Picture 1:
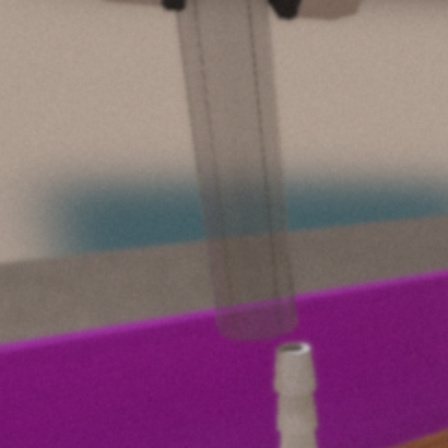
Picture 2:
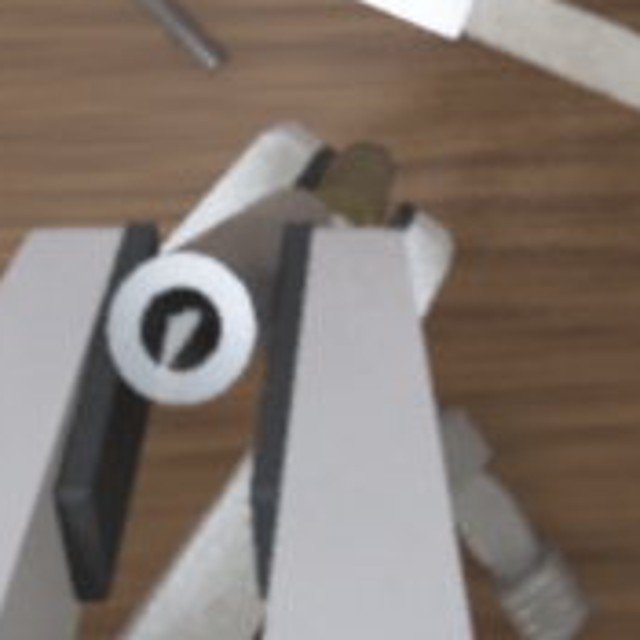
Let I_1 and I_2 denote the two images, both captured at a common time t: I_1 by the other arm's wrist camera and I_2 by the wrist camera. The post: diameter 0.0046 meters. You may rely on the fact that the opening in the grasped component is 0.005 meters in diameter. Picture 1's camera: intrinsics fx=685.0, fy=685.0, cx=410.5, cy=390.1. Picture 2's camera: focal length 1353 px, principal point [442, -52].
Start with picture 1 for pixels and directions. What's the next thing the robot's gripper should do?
Swing the grasped component's rear end 2° right, pivoting on its leading end. Move the grasped component 4 mm right and 2 mm to the near side. Then guide it straight on.
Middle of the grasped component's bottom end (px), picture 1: [258, 328]
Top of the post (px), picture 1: [293, 348]
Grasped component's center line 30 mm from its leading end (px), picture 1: [224, 24]
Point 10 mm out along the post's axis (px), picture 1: [288, 259]
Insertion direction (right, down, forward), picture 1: [-0.02, 0.92, 0.40]
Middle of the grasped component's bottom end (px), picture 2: [289, 233]
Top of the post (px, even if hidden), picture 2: [319, 264]
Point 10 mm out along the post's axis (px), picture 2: [310, 282]
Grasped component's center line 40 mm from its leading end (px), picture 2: [209, 303]
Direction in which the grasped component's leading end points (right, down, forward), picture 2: [0.02, 0.09, 1.00]
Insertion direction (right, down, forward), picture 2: [-0.01, 0.07, 1.00]
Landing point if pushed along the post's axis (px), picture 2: [291, 230]
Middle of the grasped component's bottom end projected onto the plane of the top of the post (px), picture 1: [259, 344]
